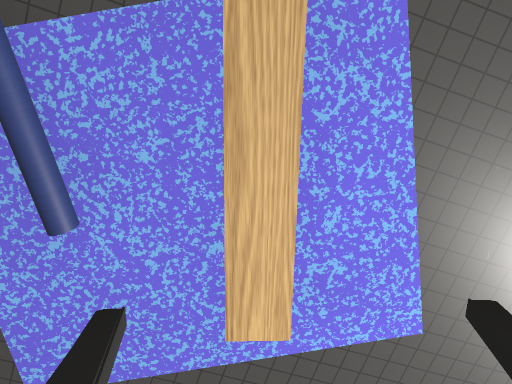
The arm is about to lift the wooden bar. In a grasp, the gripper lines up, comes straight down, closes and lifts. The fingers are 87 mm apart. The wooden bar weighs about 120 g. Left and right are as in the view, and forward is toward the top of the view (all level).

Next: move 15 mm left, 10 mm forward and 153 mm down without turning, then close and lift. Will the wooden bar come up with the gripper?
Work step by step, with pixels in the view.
Open fingertips: (153, 130) and (317, 128)
Their height above the table: 16 mm
Way in: clear.
The fingers overlap it by 11 mm from their tips.
Width at the pads: 39 mm
Once gripped, the pads press on it about 5° from head-on.
Weight: about 120 g
Center of mass: (259, 181), 31 mm horizontally from the middle of where it's gripped
The pads can hold that.
Answer: Yes
